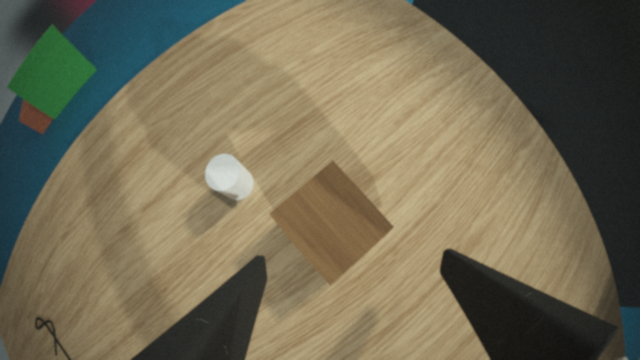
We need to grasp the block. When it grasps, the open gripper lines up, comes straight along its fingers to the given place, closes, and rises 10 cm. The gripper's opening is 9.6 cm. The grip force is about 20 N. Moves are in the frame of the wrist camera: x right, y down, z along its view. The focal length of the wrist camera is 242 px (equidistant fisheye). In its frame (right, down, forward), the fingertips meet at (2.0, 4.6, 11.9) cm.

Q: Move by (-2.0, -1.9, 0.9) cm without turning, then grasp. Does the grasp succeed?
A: No
